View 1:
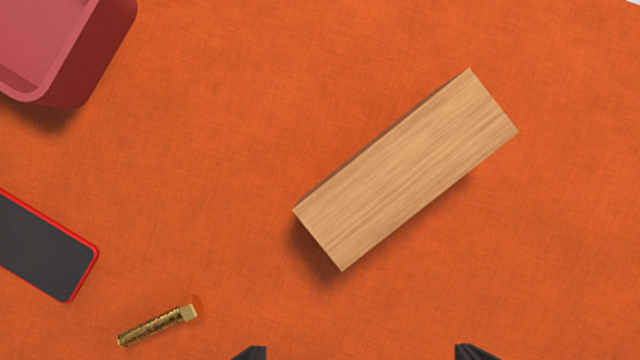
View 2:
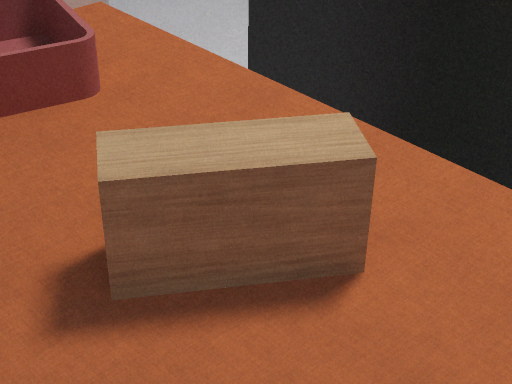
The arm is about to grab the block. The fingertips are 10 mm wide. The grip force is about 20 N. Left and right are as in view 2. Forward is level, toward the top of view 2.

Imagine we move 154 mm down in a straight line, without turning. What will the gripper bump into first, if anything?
Nothing
